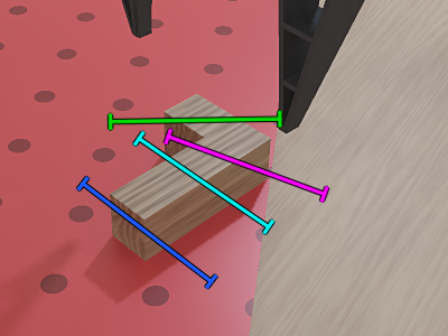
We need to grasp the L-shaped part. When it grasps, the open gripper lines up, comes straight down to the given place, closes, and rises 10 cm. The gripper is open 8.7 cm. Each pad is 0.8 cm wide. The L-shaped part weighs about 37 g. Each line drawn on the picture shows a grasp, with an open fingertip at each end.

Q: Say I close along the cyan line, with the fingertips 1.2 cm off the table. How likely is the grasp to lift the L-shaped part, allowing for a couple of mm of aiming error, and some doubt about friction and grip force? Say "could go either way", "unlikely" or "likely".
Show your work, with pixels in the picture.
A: Open fingertips: [139, 138] and [268, 226]
Way in: clear.
The fingers overlap it by 1.3 cm from their tips.
Width at the pads: 2.2 cm
Once gripped, the pads press on it head-on.
Weight: about 37 g
Center of mass: [195, 171], 0.6 cm horizontally from the middle of where it's gripped
The pads can hold that.
Answer: likely
